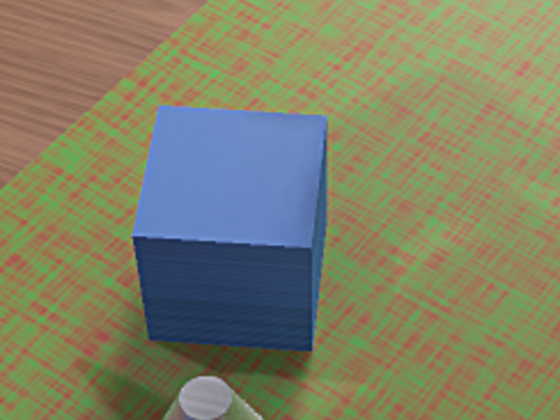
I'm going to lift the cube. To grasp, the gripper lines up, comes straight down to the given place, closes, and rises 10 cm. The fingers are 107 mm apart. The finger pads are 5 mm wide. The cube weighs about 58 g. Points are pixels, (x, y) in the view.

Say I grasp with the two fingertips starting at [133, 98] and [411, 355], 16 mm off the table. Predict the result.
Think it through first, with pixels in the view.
Way in: clear.
The fingers overlap it by 24 mm from their tips.
They meet a corner or a slope.
That's too steep for friction to hold.
Answer: It slips out as the fingers close.
